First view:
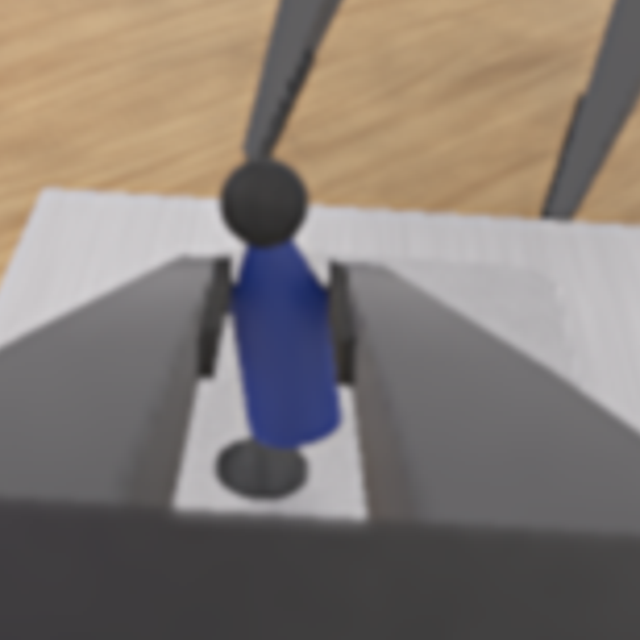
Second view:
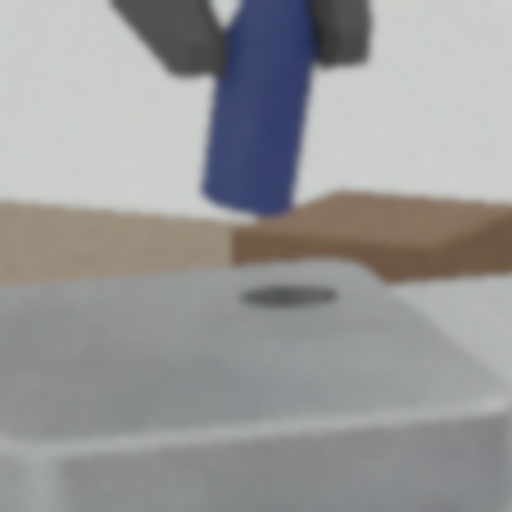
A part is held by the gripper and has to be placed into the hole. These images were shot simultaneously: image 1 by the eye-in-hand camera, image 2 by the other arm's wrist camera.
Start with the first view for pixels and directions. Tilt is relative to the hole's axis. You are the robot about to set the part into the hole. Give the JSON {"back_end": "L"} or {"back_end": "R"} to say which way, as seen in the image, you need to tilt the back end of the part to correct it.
{"back_end": "R"}
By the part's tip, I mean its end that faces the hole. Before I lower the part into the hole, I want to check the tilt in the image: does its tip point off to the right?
Yes
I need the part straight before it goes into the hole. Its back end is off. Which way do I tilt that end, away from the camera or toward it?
Toward the camera.
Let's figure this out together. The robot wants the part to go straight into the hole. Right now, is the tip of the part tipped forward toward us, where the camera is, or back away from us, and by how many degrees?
Forward toward us, 8 degrees.
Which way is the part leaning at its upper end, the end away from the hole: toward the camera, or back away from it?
Back away from it
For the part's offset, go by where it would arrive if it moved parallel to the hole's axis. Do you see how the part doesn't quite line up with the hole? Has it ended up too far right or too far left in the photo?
It's ended up too far right.
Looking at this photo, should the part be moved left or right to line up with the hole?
It should be moved left.
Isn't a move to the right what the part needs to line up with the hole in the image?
No
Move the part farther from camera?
Yes
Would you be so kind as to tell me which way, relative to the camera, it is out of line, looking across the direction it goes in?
Toward the camera
